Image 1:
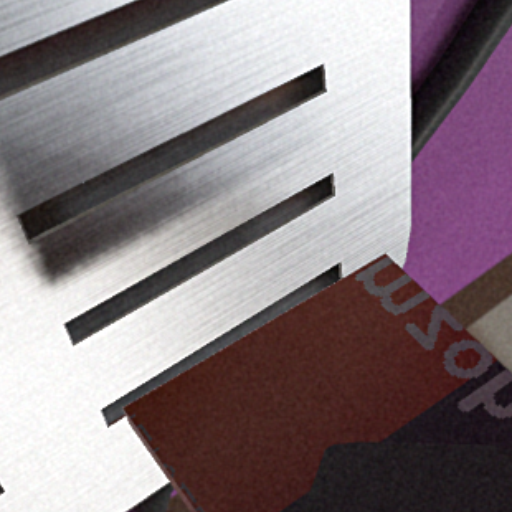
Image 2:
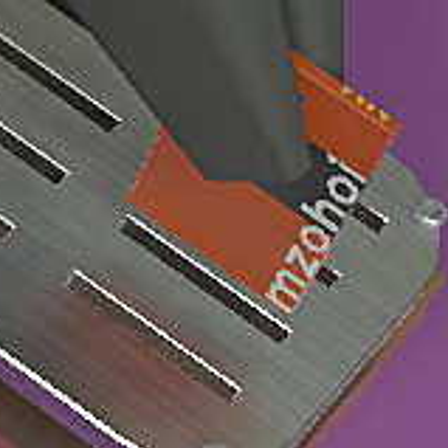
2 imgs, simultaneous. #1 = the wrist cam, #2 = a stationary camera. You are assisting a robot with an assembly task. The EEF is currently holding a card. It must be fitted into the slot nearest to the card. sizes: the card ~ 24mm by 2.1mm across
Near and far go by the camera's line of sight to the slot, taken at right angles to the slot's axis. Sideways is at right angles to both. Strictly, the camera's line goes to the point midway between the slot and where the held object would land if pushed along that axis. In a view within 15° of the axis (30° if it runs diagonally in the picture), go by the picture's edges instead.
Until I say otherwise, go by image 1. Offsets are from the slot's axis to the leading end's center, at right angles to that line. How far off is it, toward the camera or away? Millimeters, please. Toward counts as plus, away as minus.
-2.5 mm

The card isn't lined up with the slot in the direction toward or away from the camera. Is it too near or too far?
Too far

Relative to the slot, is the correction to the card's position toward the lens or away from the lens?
Toward the lens

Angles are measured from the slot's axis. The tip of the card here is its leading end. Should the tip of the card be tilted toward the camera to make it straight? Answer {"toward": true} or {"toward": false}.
{"toward": true}
